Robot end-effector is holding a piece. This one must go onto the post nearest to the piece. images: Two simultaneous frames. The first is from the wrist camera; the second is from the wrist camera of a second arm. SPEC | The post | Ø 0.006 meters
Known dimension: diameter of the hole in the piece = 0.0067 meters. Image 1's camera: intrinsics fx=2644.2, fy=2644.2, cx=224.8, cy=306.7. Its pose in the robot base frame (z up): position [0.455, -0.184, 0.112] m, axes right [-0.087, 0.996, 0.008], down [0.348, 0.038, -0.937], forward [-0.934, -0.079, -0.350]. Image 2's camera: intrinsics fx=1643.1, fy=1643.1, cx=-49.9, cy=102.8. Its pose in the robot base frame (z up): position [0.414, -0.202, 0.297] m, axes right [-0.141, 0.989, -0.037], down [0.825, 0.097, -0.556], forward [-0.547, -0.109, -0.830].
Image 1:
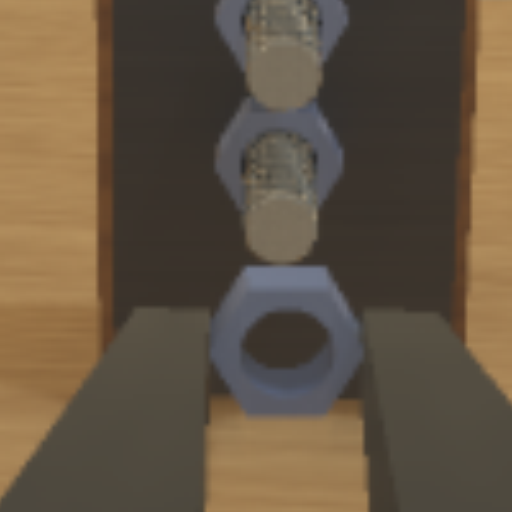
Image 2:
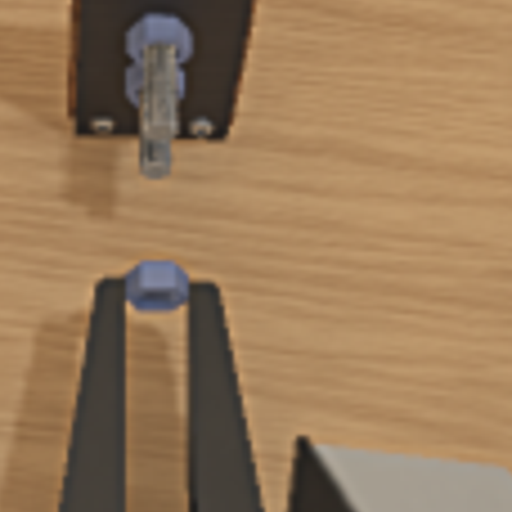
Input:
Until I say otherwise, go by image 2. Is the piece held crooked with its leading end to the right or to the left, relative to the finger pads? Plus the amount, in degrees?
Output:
Unclear from this view: probably between 33° left and 3° right. A closer look or another angle would help.

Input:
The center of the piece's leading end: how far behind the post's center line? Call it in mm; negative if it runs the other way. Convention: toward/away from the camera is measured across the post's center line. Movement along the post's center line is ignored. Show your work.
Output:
Image 2: leading end at (155, 273), post at (155, 171)
Image 1: leading end at (283, 326), post at (281, 230)
Let g be the gap along the axis, d the offset away from image 2's camera, and s the offset to the right in image 2
s ≈ -0.1 mm
In image 2 it looks 17.6 mm out along the axis: 0.85 g + 0.52 d = 17.6
In image 1 it looks 6.9 mm out along the axis: 0.32 g + 0.95 d - 0.02 s = 6.9
Solving: g = 20.5 mm, d = 0.4 mm
Answer: 0.4
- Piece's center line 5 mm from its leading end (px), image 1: (287, 352)
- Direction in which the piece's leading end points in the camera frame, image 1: [-0.03, -0.36, 0.93]
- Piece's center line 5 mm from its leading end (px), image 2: (157, 299)
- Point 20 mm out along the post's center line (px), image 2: (156, 270)
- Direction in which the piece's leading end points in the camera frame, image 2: [0.02, -0.84, 0.55]
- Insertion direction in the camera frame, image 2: [0.06, -0.83, 0.55]
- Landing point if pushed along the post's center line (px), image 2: (155, 172)
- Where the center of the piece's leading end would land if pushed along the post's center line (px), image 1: (280, 234)
